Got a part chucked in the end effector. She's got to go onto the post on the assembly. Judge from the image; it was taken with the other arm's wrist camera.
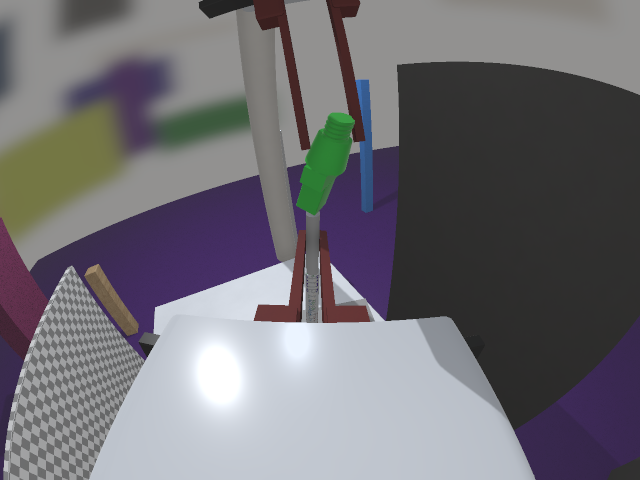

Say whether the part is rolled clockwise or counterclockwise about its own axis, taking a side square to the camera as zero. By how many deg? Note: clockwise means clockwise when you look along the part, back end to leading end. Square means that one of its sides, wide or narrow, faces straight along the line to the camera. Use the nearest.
Clockwise, 15 degrees

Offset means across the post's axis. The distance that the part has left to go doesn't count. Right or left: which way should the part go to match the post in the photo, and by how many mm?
Right, 1 mm

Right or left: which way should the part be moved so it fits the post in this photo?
right

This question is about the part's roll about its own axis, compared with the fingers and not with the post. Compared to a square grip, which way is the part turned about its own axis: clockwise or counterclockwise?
Clockwise

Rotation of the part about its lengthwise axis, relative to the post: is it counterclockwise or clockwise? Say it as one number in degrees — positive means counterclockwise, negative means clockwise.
-24

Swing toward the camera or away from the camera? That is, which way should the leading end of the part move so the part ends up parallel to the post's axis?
Toward

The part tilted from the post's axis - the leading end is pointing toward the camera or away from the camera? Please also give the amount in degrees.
Away, 14 degrees

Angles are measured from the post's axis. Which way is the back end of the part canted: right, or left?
It's canted right.

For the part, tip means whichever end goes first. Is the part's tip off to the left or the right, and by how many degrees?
The left, 15°

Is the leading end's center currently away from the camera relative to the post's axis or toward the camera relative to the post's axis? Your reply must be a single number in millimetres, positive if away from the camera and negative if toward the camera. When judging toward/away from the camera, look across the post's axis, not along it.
-3

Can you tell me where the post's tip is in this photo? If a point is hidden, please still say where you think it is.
(312, 213)

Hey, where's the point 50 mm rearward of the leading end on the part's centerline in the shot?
(338, 128)

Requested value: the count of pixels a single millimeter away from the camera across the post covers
0.7

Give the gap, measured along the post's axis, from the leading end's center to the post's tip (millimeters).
7 mm

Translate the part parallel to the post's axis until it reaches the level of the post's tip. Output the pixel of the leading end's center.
(310, 215)

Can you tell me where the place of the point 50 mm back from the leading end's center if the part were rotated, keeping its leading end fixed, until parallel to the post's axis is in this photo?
(312, 120)
